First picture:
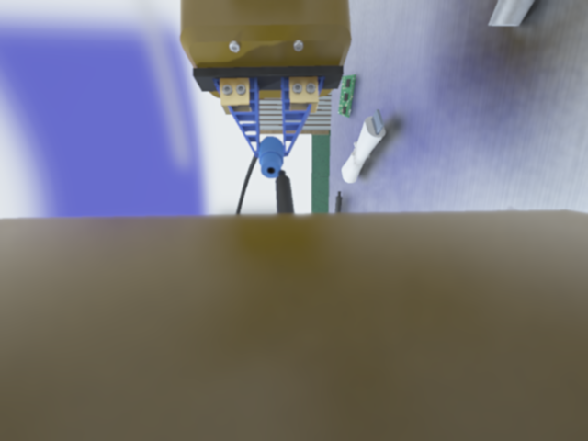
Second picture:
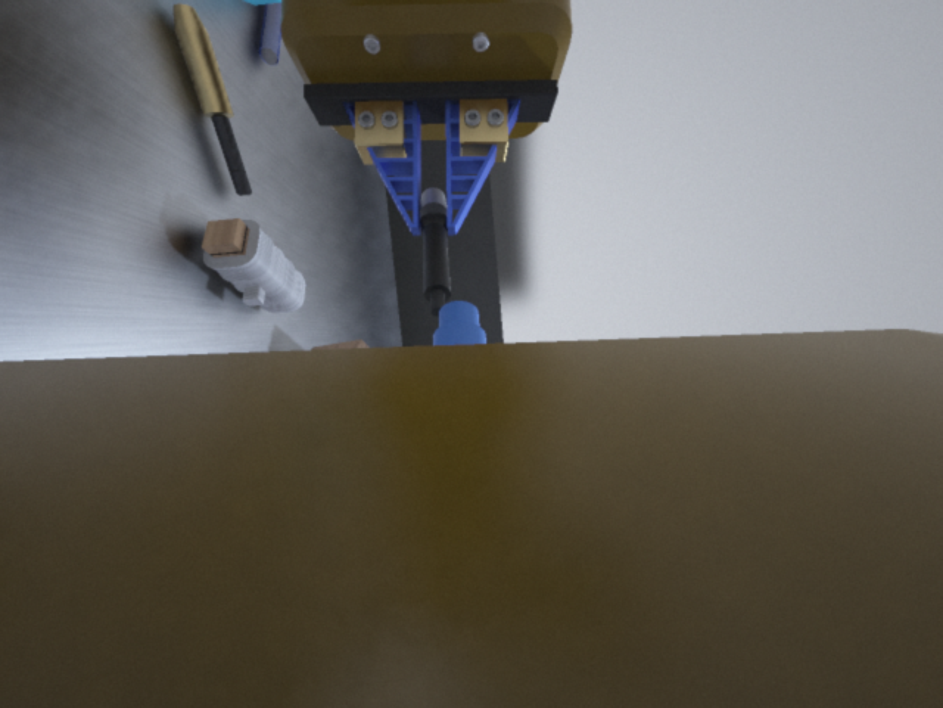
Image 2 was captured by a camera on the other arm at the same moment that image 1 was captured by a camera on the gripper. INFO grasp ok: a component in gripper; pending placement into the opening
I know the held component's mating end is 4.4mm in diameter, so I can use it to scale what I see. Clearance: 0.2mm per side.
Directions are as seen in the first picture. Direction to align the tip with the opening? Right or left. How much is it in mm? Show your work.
Tip at [282, 172], opening at [271, 170]
Gap along the axis ≈ 1.6 mm
Pushed straight in, it lands at [281, 170]
Its miss has a component of 10.9 px right
Scale that way ≈ 1.83 px/mm
Offset = 10.9 / 1.83 = 6.0 mm
Final answer: Left, 6.0 mm
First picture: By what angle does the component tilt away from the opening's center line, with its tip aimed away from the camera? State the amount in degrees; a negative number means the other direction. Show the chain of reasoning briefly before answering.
If it were straight, the component would be seen about 38° from end-on
It's seen about 38° from end-on
Its tail end leans 38 - 38 = 0°
Final answer: 0
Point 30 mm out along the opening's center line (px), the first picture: [269, 211]
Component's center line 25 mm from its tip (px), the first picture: [285, 205]
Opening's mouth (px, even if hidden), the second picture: [458, 314]
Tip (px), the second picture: [438, 312]
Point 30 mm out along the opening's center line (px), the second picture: [456, 247]
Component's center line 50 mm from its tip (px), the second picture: [433, 212]
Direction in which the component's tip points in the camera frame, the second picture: [0.08, 0.82, -0.56]
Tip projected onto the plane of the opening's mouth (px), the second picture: [438, 316]
